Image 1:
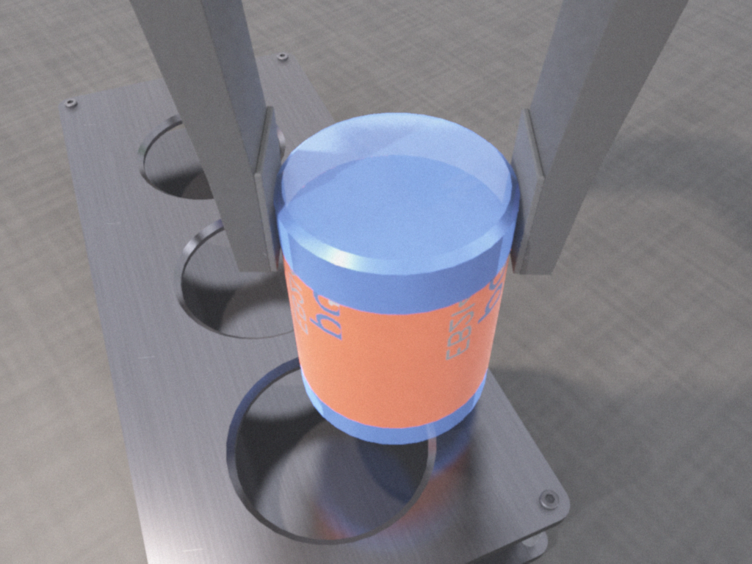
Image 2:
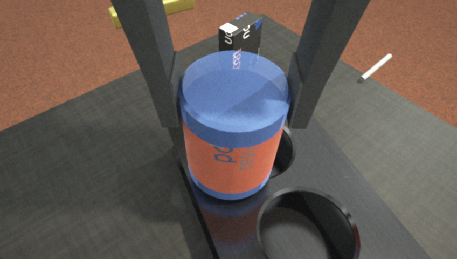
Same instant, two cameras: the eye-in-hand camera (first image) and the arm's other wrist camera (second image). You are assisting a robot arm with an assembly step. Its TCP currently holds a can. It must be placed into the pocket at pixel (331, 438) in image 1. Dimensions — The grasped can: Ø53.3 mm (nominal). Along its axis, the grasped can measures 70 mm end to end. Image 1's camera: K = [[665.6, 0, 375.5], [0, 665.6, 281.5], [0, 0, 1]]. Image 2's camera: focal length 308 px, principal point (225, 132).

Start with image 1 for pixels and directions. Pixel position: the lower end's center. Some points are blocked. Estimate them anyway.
(393, 365)
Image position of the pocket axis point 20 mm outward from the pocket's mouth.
(328, 402)
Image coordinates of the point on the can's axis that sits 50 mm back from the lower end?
(395, 243)
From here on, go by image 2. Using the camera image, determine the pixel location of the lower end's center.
(229, 162)
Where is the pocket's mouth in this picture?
(254, 144)
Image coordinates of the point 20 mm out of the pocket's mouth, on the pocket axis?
(256, 125)
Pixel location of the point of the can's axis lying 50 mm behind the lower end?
(233, 112)
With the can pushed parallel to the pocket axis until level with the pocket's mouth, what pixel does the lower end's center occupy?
(229, 168)
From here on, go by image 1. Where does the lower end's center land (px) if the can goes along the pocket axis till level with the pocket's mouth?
(393, 376)
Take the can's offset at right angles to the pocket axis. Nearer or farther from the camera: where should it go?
nearer
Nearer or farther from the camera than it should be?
farther
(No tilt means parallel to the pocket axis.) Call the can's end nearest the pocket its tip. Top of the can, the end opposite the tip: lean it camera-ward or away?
Camera-ward
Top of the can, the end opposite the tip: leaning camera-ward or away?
Away
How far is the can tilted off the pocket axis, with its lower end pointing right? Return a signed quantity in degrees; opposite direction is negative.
+1
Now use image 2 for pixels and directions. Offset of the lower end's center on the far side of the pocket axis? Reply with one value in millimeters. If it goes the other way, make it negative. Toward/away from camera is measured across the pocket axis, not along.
-21.9
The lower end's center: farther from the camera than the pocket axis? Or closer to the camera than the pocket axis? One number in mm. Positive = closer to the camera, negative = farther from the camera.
+21.9
